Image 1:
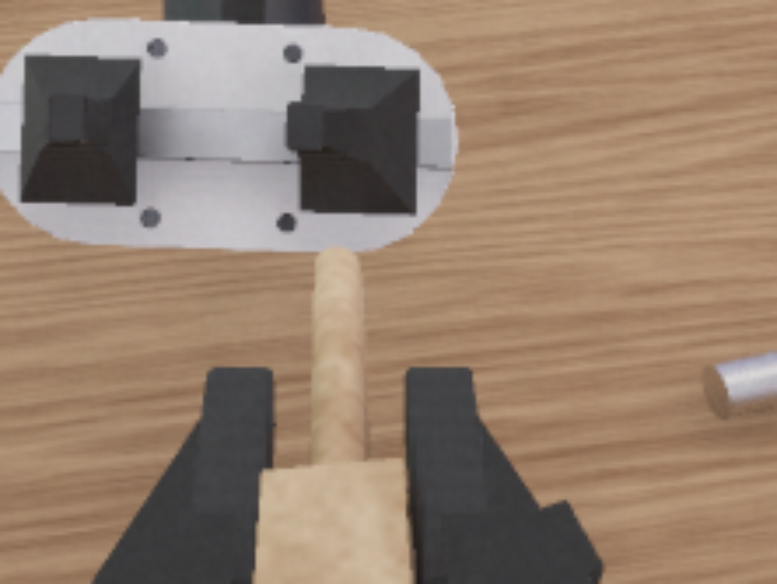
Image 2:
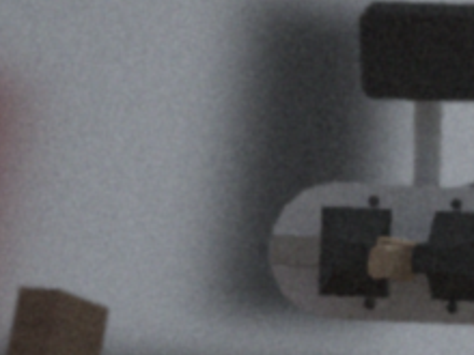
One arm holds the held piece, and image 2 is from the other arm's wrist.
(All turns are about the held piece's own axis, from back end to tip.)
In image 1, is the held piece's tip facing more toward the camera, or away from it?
away
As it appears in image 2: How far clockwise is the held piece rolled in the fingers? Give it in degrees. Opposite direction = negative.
7
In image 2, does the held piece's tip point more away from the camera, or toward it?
toward
